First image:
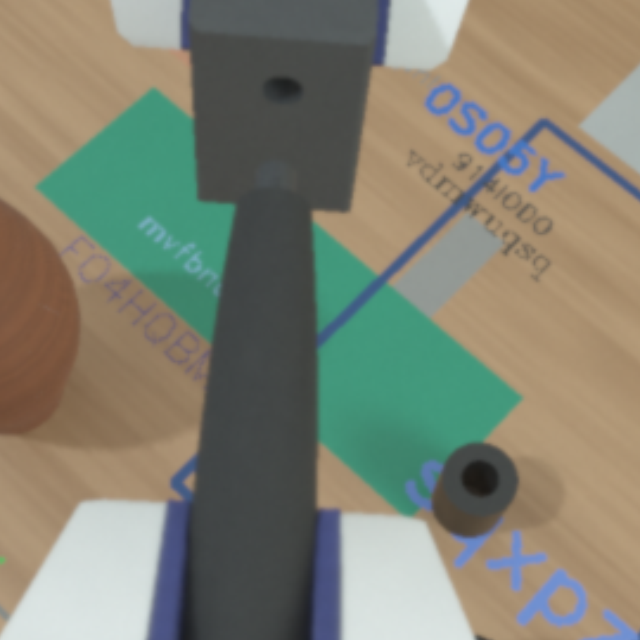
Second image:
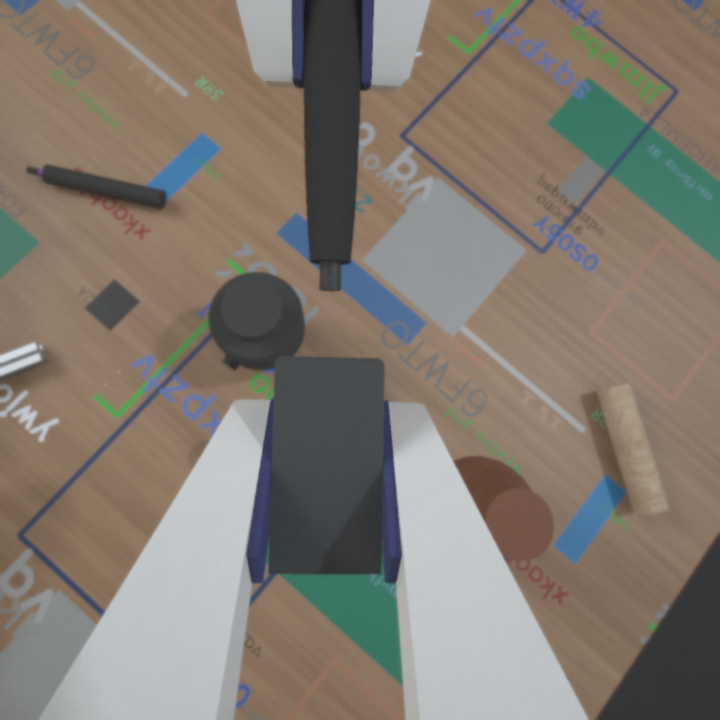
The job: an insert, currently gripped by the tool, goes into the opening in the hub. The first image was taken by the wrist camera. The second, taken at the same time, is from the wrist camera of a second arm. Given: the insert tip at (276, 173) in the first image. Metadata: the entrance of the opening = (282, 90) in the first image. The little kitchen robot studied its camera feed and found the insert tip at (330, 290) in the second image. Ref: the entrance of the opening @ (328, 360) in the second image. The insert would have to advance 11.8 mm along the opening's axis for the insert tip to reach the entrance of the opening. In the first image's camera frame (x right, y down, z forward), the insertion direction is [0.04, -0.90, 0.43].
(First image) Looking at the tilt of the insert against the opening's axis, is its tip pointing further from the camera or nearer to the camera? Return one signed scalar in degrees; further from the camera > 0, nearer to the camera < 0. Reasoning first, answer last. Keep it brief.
If it were straight, the insert would be seen about 54° from end-on
It's seen about 47° from end-on
Its rear end leans 54 - 47 = 7° nearer to the camera, so its tip points further from the camera
Answer: 7
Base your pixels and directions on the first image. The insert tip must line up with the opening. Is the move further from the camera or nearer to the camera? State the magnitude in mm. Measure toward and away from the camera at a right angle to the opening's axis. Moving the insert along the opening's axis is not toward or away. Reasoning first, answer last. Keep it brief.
The first image: tip at (276, 173), opening at (282, 90)
The second image: tip at (330, 290), opening at (328, 360)
Let g be the gap along the axis, d the offset away from the first image's camera, and s the offset to the right in the first image
s ≈ 0.0 mm
In the first image it looks 7.3 mm out along the axis: 0.77 g + 0.64 d = 7.3
In the second image it looks 12.0 mm out along the axis: 1.0 g - 0.08 d = 12.0
Solving: g = 11.8 mm, d = -2.8 mm
Answer: Further, 2.8 mm
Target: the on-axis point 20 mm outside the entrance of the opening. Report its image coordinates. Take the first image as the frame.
(269, 265)
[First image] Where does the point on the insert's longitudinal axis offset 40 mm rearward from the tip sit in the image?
(249, 579)
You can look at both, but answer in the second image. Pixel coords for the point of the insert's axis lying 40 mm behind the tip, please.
(332, 50)
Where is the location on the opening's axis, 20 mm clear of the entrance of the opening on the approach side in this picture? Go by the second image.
(331, 247)
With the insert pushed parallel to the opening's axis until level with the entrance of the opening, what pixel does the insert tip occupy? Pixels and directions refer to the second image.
(328, 359)
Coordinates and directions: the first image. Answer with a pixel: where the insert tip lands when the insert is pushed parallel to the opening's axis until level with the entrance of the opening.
(283, 72)
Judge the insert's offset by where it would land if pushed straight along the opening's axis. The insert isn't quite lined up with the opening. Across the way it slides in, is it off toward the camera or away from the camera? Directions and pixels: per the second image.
toward
